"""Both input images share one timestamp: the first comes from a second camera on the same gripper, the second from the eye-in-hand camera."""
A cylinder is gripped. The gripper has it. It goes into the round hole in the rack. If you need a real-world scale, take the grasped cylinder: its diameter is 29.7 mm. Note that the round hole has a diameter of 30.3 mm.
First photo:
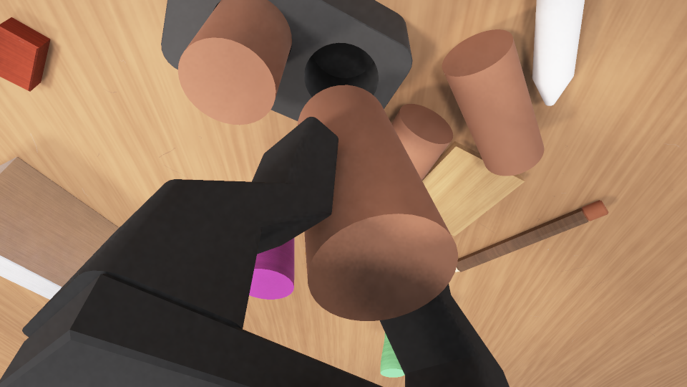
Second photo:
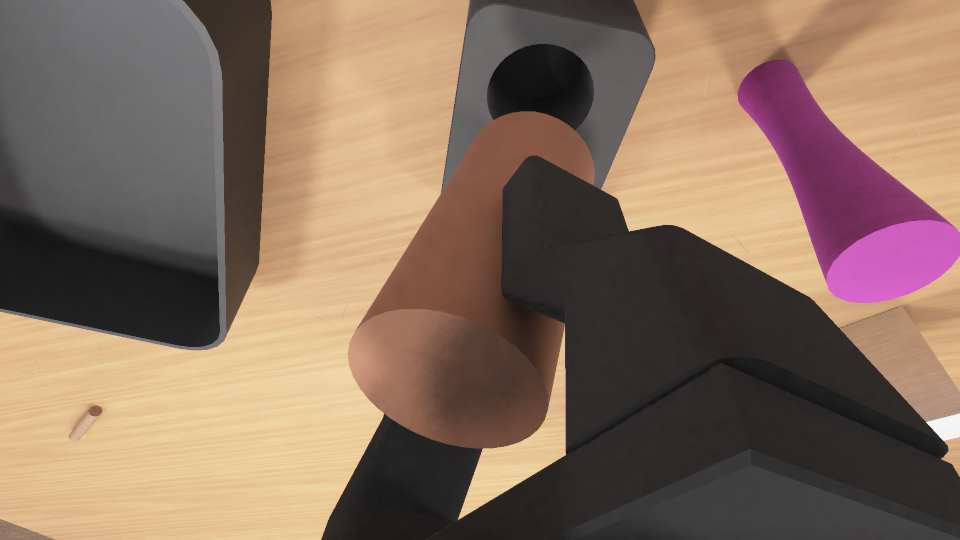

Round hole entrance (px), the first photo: (341, 79)
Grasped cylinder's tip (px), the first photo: (342, 129)
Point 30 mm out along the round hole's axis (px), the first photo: (337, 123)
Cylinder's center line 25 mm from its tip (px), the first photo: (354, 169)
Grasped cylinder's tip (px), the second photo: (529, 173)
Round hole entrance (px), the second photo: (540, 97)
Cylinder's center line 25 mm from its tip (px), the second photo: (505, 233)
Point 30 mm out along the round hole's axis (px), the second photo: (544, 157)
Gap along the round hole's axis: 38.1 mm
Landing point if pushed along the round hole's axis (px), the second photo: (526, 93)
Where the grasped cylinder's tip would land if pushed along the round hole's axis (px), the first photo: (346, 71)
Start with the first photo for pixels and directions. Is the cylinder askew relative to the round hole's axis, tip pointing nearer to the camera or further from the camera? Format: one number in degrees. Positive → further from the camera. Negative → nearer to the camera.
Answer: 11
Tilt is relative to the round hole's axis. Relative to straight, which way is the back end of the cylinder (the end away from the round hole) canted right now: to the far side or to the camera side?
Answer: Camera side
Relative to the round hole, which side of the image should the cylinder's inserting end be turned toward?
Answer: Right
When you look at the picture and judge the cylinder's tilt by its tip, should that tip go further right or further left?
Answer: The tip should go further right.
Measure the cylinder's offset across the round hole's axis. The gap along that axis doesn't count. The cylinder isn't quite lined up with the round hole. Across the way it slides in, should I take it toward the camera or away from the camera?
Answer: away
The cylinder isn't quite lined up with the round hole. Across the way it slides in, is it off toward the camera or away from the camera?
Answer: toward
